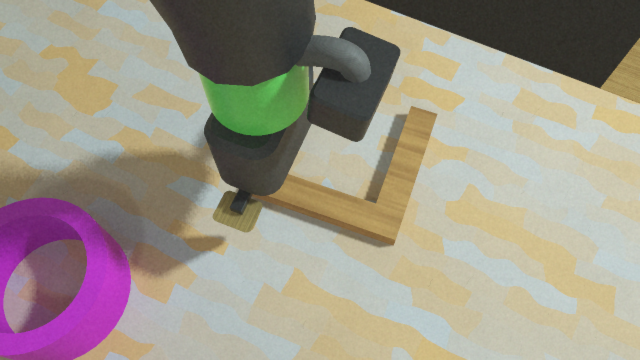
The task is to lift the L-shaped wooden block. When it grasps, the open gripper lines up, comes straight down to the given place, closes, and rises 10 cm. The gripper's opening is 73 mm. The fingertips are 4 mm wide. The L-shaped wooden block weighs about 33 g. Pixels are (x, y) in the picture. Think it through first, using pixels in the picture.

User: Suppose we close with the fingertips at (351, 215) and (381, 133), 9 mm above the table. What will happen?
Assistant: Way in: a finger hits the L-shaped wooden block at (347, 219).
Answer: A finger hits the L-shaped wooden block on the way in.
